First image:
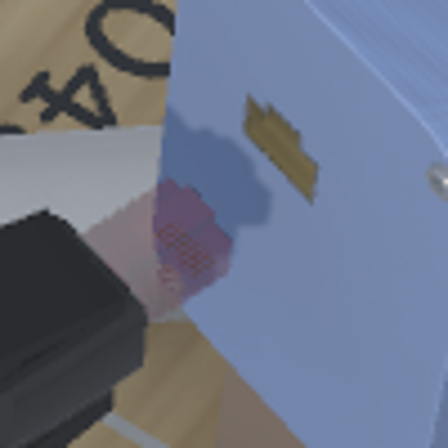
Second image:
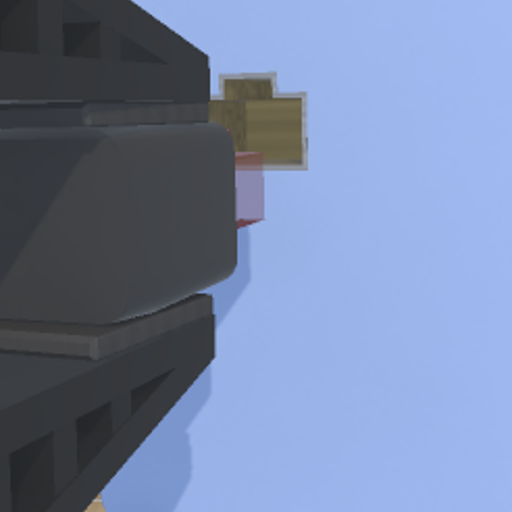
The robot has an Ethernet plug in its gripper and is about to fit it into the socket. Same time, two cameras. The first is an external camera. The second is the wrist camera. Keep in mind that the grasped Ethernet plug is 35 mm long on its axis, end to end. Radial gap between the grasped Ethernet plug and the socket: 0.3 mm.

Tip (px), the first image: (201, 223)
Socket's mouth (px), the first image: (280, 149)
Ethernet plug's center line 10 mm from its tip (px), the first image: (134, 266)
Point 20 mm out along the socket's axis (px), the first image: (147, 233)
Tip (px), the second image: (209, 185)
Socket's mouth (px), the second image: (248, 132)
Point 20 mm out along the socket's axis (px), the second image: (170, 137)
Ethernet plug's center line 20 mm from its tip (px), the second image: (115, 207)
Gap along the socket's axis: 0.012 m
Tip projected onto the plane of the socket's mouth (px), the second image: (252, 177)
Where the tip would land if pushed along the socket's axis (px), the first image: (278, 174)
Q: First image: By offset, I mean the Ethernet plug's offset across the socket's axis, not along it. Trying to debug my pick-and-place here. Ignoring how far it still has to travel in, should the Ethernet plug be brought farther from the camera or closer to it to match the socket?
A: Closer
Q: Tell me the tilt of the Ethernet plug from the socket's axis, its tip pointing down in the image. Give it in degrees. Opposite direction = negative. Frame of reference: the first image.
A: -1
